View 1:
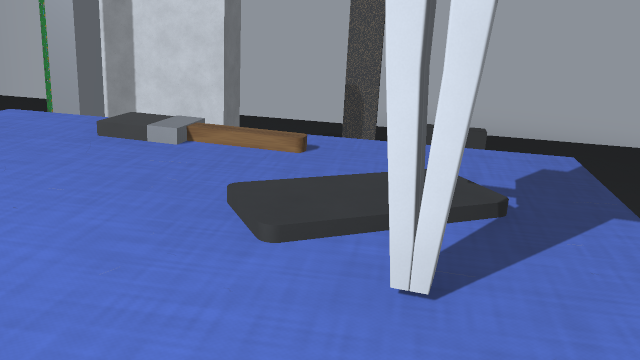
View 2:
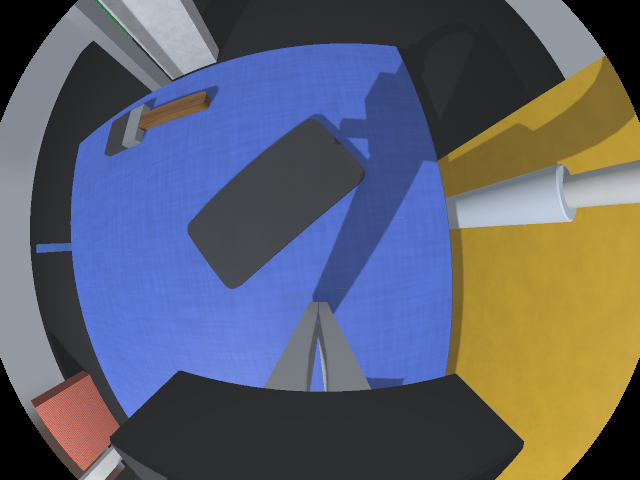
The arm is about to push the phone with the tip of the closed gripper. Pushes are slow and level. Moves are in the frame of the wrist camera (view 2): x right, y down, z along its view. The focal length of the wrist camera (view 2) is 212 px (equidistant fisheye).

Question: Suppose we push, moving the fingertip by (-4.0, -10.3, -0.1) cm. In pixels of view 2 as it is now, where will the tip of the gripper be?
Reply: (268, 189)

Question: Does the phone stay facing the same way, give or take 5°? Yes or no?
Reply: Yes

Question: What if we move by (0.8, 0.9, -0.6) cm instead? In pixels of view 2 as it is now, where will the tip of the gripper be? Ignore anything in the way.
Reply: (327, 328)

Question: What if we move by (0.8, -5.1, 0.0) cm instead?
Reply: (328, 253)

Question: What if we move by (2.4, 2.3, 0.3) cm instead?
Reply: (345, 337)
